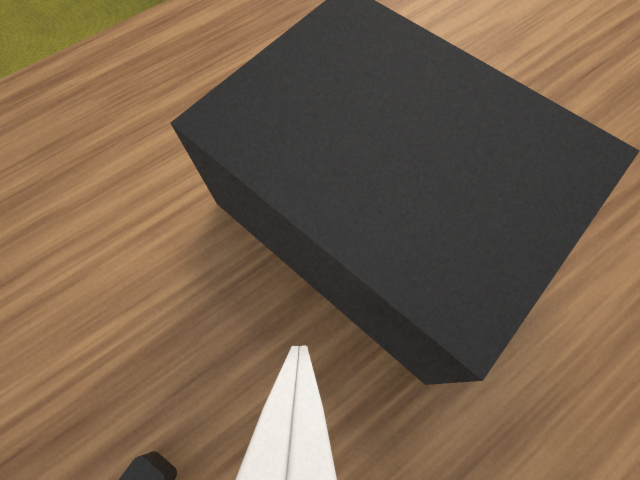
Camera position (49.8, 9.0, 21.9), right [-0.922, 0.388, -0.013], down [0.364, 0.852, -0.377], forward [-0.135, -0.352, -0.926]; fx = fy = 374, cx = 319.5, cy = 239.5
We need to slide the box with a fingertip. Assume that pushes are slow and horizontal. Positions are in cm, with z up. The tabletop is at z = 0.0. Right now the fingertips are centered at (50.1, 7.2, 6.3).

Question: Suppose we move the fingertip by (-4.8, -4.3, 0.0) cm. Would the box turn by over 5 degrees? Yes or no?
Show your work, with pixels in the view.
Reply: The push goes from (299, 350) to (362, 219).
In the view, it goes mostly up.
The center of mass is at (385, 182). Projected to the push's height, it's at (392, 158).
The push's line passes through the center of mass.
Pushing up, through the center of mass, slides it with almost no turn.
Answer: No
